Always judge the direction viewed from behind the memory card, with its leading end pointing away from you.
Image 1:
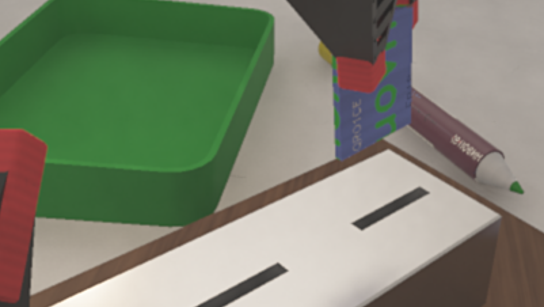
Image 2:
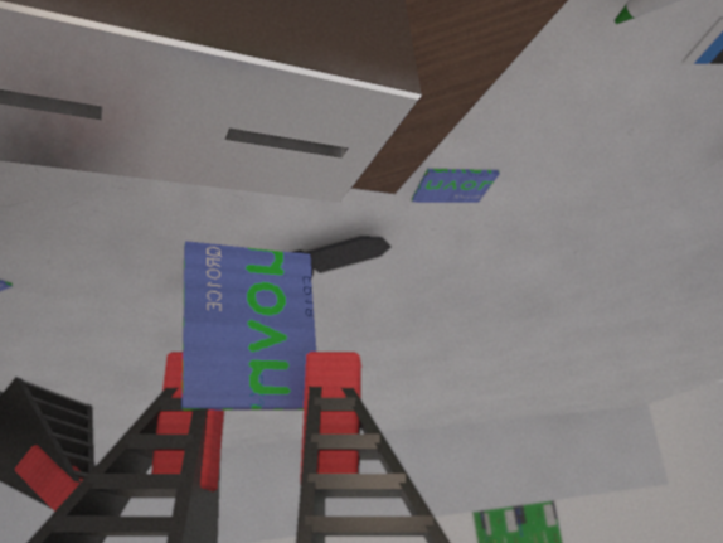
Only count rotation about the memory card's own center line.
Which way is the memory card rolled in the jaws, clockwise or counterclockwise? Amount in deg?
Clockwise, 24°
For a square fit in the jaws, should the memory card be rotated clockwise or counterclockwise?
Counterclockwise
